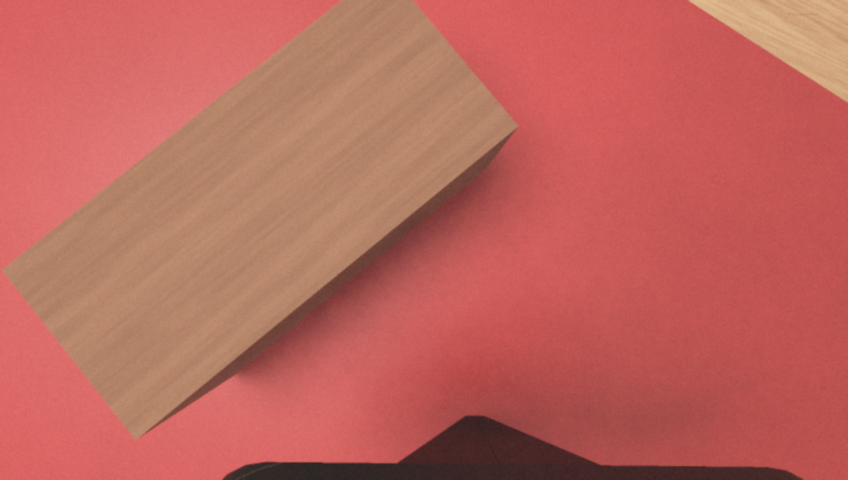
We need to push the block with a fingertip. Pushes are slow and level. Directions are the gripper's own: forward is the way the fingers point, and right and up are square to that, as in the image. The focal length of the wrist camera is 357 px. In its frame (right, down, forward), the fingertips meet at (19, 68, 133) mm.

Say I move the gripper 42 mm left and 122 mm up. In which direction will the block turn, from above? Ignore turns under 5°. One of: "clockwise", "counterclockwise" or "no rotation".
counterclockwise

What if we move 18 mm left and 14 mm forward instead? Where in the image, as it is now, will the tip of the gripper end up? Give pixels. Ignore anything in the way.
(425, 405)
